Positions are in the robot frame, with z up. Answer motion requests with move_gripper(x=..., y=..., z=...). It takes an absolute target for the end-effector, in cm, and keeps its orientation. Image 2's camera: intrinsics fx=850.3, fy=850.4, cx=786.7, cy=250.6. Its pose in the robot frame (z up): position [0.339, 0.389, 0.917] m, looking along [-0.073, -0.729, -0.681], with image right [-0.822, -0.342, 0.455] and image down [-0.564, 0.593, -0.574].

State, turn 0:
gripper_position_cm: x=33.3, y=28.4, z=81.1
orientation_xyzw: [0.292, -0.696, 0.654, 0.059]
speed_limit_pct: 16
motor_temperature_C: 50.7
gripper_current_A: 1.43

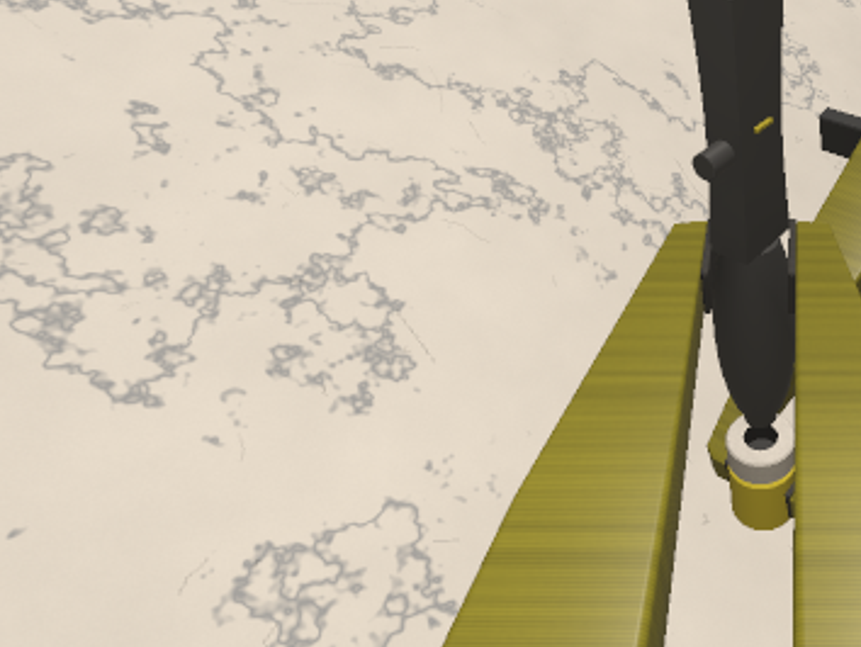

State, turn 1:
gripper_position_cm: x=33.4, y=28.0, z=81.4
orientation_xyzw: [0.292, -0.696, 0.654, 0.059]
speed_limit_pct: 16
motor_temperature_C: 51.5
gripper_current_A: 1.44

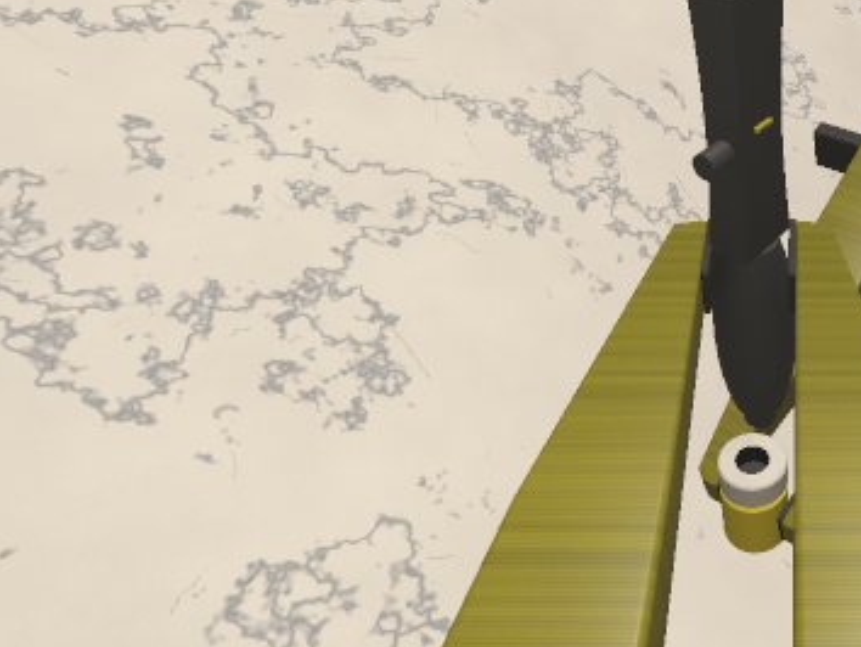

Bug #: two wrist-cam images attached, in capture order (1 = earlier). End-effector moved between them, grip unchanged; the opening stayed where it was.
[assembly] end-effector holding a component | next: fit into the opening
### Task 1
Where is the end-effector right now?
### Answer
x=33.4, y=28.0, z=81.4
